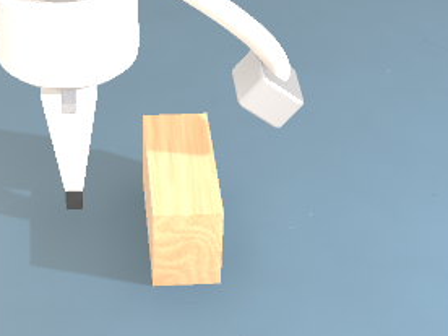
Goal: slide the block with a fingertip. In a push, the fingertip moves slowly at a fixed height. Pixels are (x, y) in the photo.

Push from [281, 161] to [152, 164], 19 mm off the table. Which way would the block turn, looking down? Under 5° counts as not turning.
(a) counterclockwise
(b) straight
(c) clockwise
a

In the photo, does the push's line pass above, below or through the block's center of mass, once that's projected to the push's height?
Above it
